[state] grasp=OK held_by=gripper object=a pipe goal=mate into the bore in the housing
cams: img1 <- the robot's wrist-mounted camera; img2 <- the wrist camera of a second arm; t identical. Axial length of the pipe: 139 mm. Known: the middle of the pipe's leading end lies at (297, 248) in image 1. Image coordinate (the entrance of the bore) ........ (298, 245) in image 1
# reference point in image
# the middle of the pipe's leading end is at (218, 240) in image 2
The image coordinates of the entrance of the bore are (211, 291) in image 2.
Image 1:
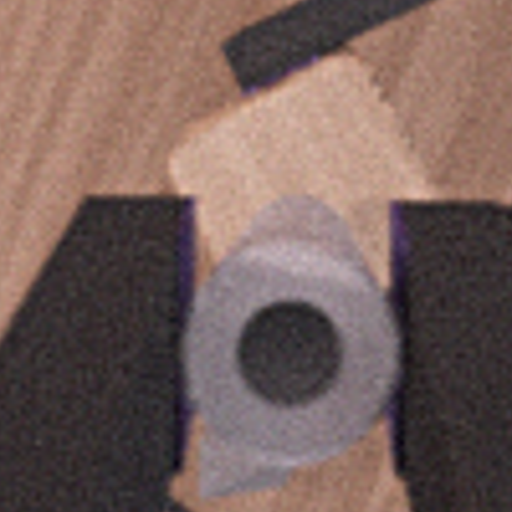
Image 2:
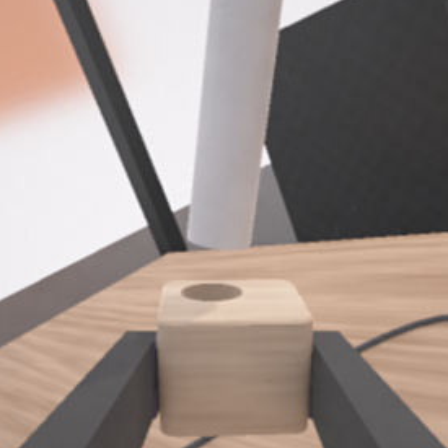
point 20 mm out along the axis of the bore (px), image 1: (297, 268)
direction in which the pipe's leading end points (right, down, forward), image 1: [0.00, 0.08, 1.00]
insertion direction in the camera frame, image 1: [0.00, -0.04, 1.00]
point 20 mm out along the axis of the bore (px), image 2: (211, 220)
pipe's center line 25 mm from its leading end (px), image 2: (229, 145)
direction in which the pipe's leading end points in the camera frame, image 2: [-0.12, 0.94, 0.31]
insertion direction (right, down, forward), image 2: [-0.01, 0.96, 0.27]
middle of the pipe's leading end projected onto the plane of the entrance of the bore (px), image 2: (218, 292)
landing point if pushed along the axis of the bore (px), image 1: (297, 232)

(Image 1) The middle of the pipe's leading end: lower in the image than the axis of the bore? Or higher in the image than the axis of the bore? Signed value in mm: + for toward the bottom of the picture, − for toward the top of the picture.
-2

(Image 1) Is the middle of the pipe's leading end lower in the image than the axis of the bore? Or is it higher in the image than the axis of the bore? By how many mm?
2 mm higher

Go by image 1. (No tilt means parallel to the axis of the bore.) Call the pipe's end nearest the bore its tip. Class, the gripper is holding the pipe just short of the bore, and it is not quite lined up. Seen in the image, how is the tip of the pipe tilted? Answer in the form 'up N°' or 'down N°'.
down 7°

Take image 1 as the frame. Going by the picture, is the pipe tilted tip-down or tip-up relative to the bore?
tip-down

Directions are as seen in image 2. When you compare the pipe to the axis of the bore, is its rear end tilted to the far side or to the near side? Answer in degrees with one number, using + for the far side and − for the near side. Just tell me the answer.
-3

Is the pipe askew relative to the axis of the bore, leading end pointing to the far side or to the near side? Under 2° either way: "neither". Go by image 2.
far side
